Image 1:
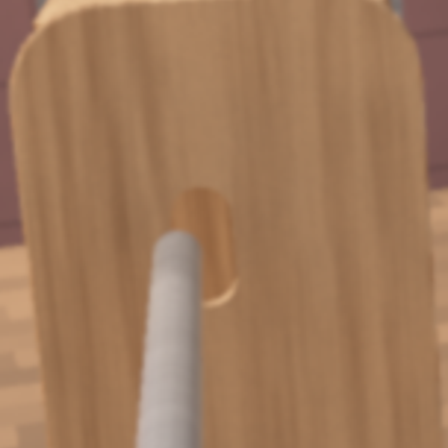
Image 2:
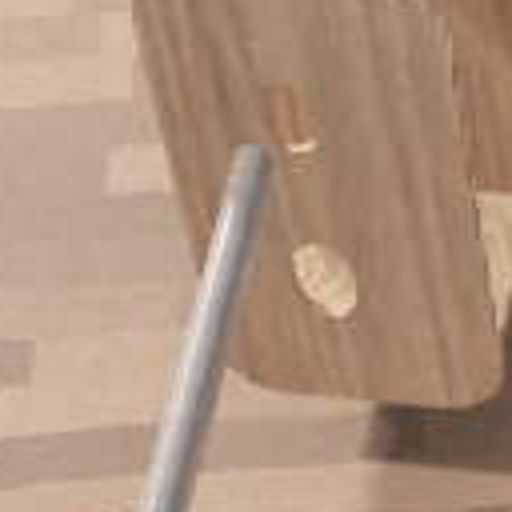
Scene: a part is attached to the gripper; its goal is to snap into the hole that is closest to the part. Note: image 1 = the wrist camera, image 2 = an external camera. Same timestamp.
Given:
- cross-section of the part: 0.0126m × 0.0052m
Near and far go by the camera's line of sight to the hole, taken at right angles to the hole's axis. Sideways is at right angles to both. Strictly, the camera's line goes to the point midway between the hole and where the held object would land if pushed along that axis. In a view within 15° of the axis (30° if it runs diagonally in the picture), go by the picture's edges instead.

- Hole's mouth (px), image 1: (203,246)
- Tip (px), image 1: (175,287)
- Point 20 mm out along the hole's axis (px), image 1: (199,308)
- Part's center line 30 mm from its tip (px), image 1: (171,393)
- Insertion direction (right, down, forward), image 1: [0.01, -0.21, 0.98]
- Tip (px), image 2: (253,175)
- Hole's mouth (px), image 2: (288,117)
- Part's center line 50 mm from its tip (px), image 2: (183,439)
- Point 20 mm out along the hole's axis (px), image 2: (258,219)
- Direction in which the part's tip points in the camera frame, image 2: [0.08, -0.82, 0.56]
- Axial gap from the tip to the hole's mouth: 11.2 mm
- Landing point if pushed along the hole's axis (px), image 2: (270,119)
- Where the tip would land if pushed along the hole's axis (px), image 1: (179,253)
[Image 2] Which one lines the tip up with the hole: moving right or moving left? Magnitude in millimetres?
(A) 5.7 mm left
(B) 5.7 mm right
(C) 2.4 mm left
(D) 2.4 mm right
D
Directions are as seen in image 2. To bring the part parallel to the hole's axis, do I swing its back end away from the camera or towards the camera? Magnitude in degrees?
Away, 1°
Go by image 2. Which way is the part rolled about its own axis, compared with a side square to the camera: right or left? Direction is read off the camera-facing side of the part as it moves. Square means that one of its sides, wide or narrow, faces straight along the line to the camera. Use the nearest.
Left
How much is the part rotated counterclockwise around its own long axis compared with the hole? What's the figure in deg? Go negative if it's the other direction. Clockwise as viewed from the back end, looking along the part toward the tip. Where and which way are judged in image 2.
-9
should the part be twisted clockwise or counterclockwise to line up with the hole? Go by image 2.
counterclockwise
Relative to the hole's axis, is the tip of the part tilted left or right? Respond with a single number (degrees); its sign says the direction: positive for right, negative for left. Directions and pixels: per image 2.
-1
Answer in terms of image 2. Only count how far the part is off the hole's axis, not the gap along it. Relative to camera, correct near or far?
Near
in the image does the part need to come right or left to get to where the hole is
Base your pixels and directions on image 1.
right
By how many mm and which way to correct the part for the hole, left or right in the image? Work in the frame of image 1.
2.6 mm right
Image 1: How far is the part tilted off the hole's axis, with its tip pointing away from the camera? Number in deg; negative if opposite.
1
